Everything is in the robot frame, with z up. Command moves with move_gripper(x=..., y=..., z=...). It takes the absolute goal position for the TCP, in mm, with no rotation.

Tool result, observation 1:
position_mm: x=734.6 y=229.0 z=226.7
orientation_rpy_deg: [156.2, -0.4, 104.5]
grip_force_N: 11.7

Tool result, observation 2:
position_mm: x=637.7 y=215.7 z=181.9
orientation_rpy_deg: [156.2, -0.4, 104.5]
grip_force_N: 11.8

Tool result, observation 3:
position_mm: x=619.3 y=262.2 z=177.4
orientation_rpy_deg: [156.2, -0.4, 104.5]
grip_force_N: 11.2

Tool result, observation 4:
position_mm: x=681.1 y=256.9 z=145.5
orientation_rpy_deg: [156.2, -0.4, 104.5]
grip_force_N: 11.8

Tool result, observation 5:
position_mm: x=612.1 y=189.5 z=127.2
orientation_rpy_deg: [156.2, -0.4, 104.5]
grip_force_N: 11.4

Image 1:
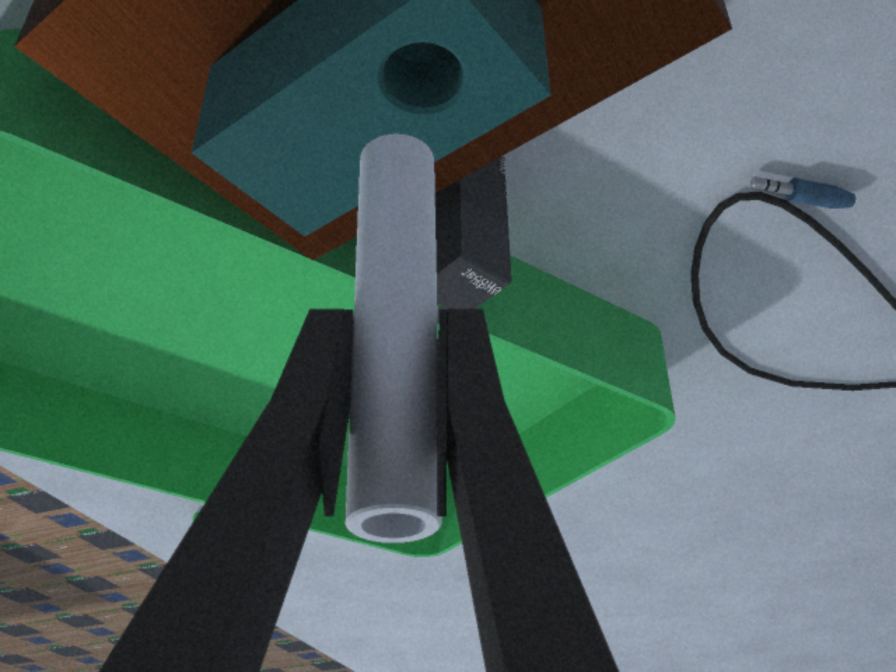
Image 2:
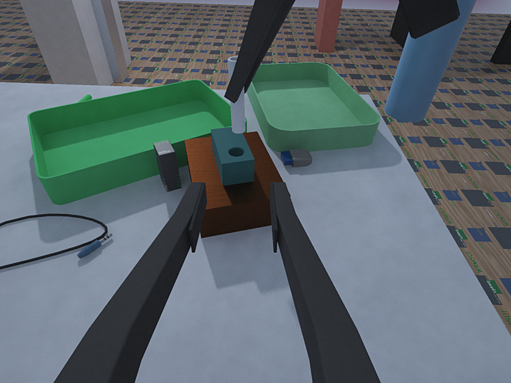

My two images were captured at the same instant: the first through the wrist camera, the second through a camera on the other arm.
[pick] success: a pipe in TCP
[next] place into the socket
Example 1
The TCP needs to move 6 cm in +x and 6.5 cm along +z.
move_gripper(x=672.1, y=189.5, z=192.2)
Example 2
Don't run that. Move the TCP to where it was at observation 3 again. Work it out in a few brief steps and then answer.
Now at x=612.1 y=189.5 z=127.2
Move by x=7.2 y=72.7 z=50.2
x: 612.1 + 7.2 = 619.3
y: 189.5 + 72.7 = 262.2
z: 127.2 + 50.2 = 177.4
Answer: move_gripper(x=619.3, y=262.2, z=177.4)
